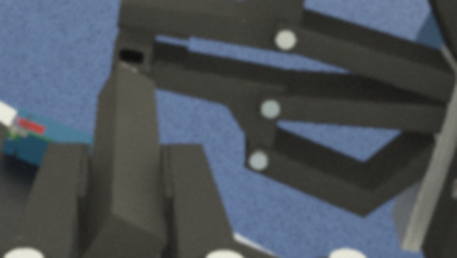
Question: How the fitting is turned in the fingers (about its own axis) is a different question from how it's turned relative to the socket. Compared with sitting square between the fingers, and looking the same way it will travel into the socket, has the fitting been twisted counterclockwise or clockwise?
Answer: clockwise
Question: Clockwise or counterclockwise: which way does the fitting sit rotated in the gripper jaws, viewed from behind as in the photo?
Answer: Clockwise
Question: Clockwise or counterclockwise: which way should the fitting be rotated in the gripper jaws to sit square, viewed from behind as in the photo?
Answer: Counterclockwise
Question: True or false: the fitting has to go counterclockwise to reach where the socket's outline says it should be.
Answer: True.
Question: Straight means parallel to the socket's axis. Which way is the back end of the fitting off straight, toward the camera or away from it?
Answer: Toward the camera, by 4.4°.
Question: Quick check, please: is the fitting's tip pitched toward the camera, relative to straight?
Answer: No
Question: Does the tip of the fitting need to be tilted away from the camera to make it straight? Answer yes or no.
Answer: no
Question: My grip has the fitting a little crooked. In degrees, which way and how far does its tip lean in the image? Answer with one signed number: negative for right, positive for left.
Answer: 5.7°
